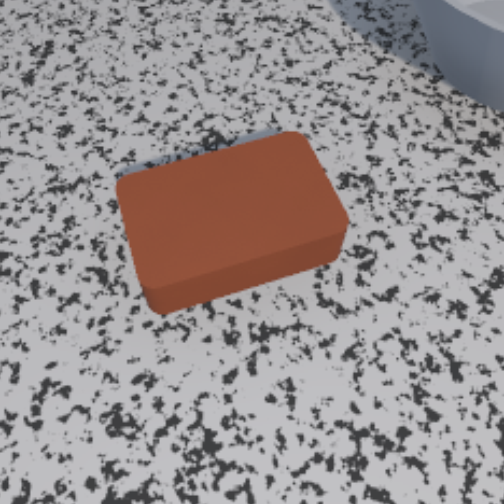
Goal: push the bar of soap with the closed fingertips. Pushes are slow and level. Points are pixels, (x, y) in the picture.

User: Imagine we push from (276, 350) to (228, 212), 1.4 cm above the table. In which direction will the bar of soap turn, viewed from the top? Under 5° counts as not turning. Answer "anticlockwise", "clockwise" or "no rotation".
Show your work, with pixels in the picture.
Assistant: In the picture, it goes mostly up.
The center of mass is at (229, 218).
The push's line passes through the center of mass.
Pushing up, through the center of mass, slides it with almost no turn.
Answer: no rotation
